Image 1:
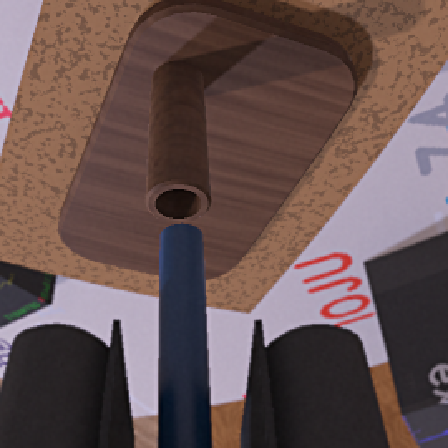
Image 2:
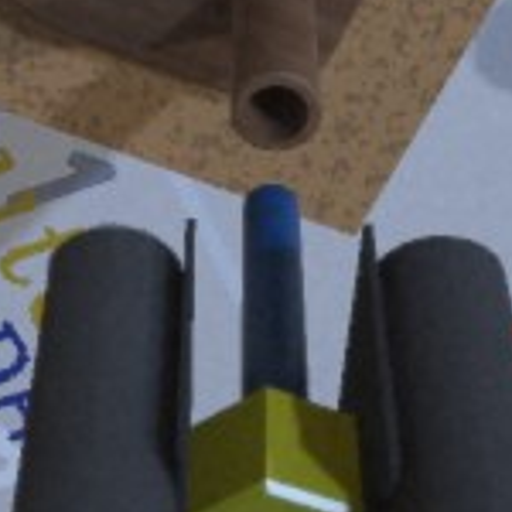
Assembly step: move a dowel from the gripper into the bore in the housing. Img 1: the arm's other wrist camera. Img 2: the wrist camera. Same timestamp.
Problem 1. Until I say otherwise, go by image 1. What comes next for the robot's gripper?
Shift the dowel 4.2 mm away from the camera. Then guide it straight in.
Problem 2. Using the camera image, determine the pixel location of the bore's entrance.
[178, 204]
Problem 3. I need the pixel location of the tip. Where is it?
[181, 237]
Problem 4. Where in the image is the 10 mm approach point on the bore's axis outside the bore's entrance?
[178, 266]
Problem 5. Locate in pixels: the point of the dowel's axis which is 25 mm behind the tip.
[185, 441]
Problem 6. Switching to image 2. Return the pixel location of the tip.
[271, 206]
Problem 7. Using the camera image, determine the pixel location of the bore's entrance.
[276, 114]
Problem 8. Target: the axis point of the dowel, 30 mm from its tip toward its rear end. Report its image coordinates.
[276, 463]
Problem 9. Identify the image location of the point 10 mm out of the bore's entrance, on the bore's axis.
[278, 174]
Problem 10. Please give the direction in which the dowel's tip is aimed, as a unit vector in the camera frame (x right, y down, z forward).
[0.04, -0.52, 0.85]
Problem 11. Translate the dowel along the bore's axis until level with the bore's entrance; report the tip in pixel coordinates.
[270, 152]
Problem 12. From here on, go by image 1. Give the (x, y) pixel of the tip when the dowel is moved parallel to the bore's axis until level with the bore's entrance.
[180, 182]
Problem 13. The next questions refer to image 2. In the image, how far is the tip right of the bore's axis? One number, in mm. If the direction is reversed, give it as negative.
-0.7
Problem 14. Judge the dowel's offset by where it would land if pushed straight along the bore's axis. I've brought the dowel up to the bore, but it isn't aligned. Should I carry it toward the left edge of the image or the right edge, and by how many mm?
The right edge, 0.7 mm
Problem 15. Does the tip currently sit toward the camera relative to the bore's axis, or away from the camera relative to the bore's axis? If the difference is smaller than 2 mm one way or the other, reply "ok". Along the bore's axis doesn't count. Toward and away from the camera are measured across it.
Away
